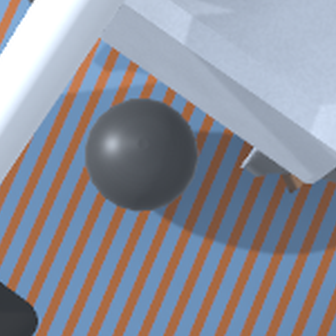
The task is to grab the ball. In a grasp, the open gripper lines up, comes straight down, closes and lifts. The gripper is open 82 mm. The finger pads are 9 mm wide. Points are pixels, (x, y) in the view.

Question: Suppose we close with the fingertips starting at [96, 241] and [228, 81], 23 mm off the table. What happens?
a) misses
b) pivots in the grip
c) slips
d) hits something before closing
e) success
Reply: e
